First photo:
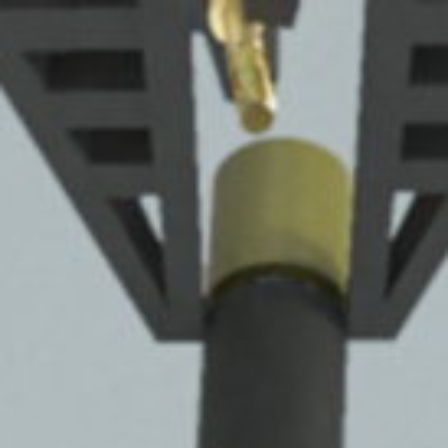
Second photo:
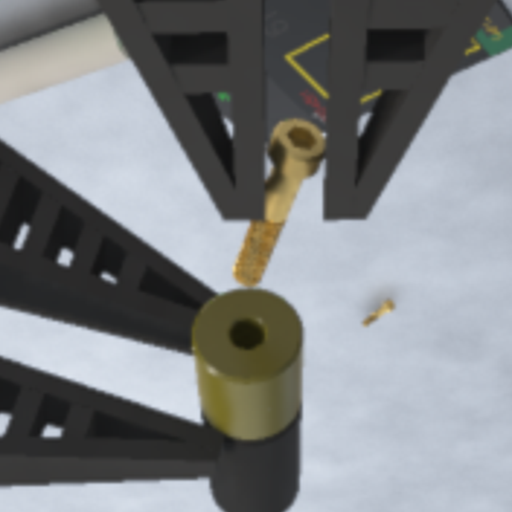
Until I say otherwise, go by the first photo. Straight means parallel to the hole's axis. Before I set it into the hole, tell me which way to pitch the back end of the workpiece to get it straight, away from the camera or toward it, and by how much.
Toward the camera by 16°
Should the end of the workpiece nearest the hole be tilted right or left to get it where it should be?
left
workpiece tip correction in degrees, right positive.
-8
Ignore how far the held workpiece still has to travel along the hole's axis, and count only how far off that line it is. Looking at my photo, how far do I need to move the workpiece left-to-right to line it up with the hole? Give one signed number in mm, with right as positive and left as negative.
+2.3 mm
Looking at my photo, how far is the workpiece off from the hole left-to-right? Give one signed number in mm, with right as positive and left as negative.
-2.3 mm
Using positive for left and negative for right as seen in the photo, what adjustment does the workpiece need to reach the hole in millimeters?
-2.3 mm
